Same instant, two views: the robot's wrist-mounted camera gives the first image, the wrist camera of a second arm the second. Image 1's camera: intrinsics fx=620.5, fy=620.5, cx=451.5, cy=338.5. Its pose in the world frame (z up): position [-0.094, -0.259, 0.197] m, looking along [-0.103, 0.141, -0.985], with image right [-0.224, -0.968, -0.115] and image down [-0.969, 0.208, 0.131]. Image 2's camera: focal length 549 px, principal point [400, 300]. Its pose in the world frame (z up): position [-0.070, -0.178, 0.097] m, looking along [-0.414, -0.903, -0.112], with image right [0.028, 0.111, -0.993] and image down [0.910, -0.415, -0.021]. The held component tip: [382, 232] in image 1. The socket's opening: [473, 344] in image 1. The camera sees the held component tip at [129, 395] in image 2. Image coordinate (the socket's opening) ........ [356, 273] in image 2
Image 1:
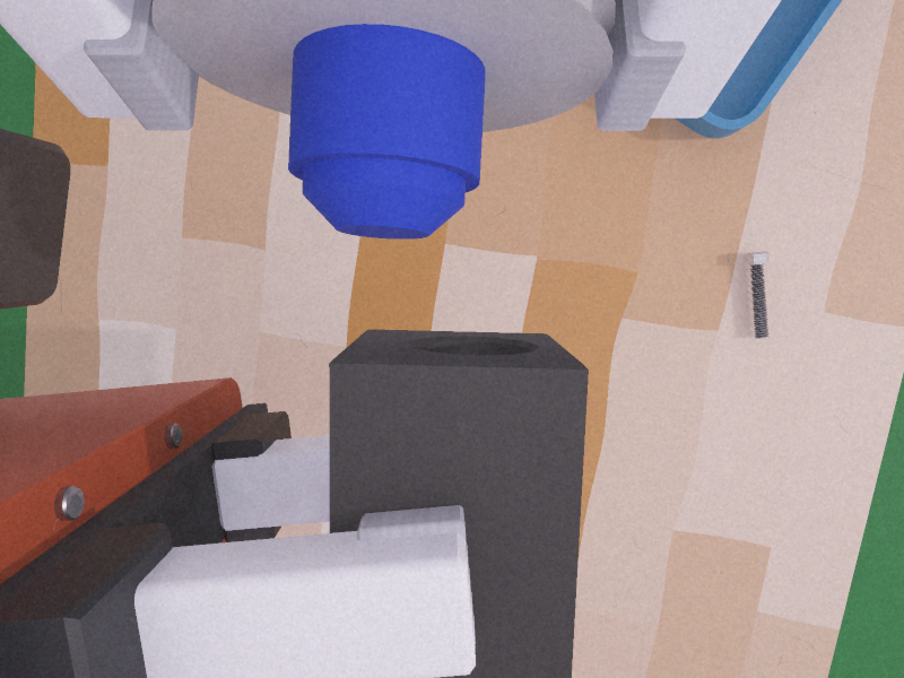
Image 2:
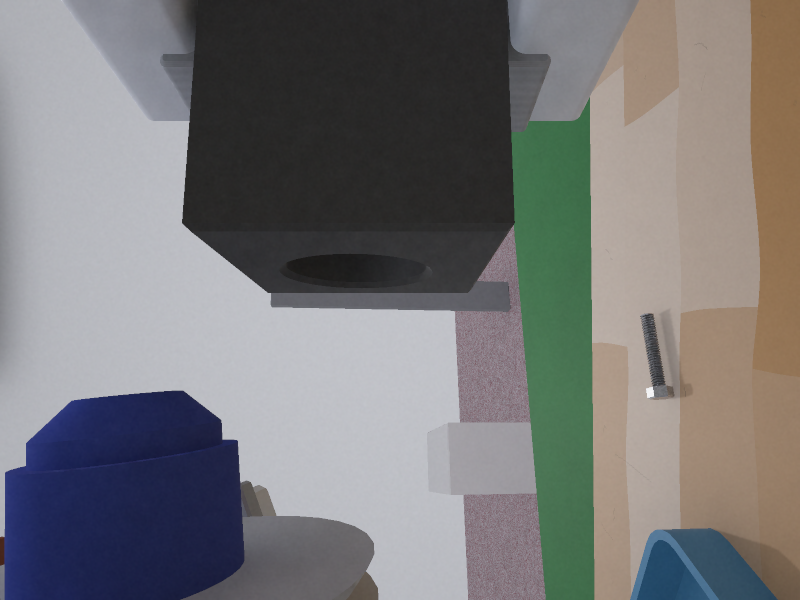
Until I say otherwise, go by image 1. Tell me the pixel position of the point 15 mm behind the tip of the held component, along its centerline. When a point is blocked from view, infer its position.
[388, 110]
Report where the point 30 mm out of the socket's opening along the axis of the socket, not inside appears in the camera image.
[479, 160]
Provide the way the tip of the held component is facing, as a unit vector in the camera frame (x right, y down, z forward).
[-0.05, 1.00, 0.03]
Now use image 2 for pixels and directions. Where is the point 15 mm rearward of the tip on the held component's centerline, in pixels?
[133, 531]
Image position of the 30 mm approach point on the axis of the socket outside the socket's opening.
[353, 492]
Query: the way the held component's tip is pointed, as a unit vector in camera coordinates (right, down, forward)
[-0.10, -0.98, 0.15]
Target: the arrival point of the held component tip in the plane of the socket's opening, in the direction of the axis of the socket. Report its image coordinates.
[141, 250]
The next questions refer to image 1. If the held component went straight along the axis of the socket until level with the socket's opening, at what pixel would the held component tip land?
[381, 370]
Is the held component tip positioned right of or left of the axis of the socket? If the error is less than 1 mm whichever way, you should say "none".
left
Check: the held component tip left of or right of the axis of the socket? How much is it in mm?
13.2 mm left
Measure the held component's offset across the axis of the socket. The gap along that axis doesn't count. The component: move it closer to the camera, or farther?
Farther
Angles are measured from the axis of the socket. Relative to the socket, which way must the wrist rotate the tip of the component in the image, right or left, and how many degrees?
Right, 2 degrees
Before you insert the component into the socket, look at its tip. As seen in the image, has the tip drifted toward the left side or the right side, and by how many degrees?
The left side, 2 degrees
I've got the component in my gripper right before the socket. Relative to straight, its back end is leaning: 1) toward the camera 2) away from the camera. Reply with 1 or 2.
2
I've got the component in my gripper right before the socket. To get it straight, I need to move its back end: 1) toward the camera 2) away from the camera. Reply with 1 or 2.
1
